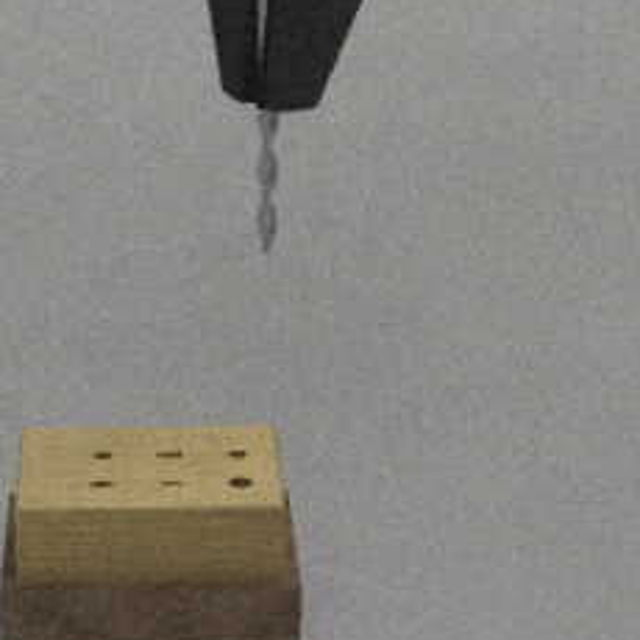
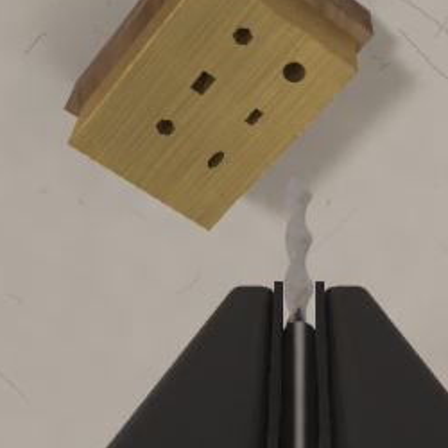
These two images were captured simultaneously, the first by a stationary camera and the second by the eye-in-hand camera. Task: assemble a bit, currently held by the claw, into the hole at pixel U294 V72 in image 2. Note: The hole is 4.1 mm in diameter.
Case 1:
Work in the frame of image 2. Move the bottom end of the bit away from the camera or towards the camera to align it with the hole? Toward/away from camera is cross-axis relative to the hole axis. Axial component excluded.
Away
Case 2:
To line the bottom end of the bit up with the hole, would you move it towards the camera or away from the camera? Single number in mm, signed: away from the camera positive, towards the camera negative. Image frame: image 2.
4.6
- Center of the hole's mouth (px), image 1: [240, 482]
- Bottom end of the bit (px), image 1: [266, 250]
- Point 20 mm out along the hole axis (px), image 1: [241, 374]
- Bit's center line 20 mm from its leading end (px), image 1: [267, 135]
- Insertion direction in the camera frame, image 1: [0.00, 0.95, 0.32]
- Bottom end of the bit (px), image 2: [299, 186]
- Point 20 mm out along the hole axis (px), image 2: [293, 131]
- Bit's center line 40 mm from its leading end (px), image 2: [299, 422]
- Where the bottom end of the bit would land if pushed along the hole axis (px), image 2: [299, 49]
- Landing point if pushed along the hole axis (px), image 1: [264, 476]
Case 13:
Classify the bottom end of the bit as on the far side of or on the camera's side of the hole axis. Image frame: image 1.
Far side
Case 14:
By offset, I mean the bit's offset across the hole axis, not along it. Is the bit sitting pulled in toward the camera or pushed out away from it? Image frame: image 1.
Pushed out away from the camera, 2.3 mm.
